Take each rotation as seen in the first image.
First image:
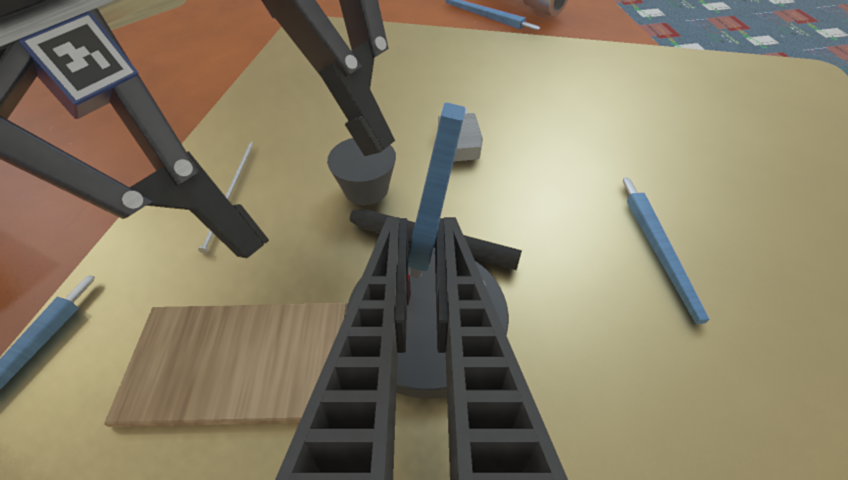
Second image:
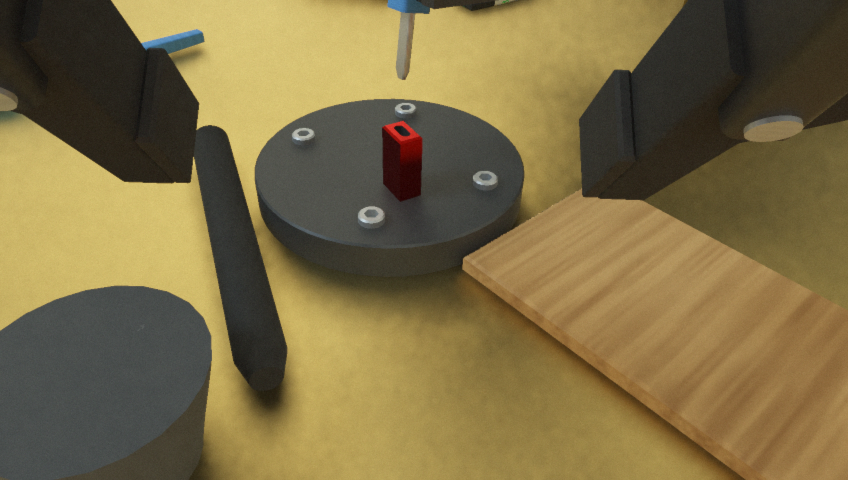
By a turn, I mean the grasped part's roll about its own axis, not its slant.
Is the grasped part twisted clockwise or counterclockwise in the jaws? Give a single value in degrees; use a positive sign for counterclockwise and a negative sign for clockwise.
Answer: -12.2
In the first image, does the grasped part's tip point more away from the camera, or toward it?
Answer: Away
